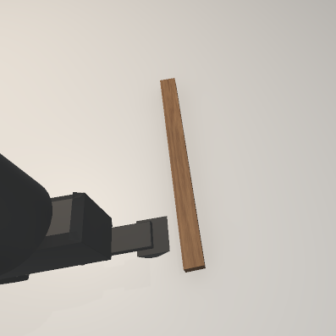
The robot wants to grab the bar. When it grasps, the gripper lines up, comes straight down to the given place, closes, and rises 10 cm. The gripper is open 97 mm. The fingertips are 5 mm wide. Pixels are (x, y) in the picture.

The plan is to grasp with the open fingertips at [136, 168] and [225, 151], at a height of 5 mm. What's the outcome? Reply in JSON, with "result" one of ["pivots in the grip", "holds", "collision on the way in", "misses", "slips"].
{"result": "holds"}
